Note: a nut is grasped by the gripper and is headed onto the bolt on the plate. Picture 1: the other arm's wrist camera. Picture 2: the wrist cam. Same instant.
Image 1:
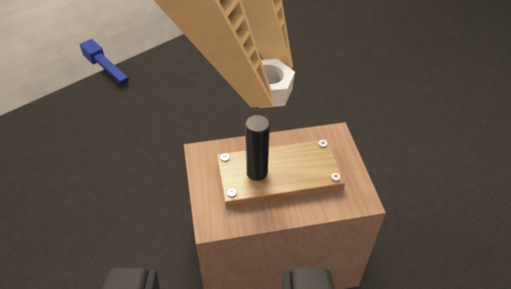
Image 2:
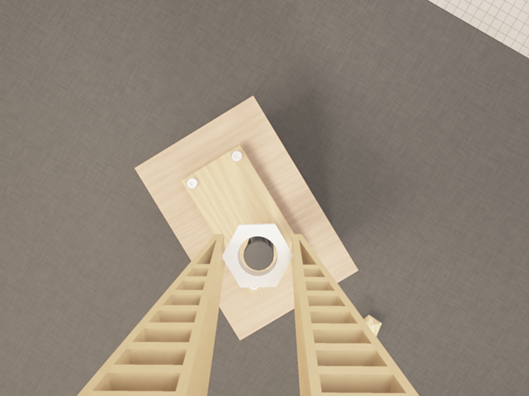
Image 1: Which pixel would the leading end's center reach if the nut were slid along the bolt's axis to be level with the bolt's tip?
(266,126)
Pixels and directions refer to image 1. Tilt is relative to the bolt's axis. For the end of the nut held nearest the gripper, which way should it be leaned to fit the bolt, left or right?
left
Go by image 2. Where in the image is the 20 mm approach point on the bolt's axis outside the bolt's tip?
(257,263)
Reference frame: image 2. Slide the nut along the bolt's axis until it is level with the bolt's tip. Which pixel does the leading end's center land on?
(260,243)
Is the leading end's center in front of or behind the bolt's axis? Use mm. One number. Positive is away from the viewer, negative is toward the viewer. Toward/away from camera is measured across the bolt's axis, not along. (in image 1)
-3
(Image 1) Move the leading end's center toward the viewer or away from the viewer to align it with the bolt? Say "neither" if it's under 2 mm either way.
Away
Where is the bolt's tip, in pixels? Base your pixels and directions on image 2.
(258,255)
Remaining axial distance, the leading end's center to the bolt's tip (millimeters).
29 mm
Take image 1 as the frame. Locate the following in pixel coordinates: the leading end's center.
(267,91)
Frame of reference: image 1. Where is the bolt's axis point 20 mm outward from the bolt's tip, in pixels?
(257,99)
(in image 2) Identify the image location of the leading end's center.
(258,252)
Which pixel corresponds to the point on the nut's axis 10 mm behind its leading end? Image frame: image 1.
(269,79)
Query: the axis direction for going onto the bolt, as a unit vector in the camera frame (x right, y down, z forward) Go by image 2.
[0.02, -0.04, 1.00]
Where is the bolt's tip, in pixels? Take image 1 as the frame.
(257,123)
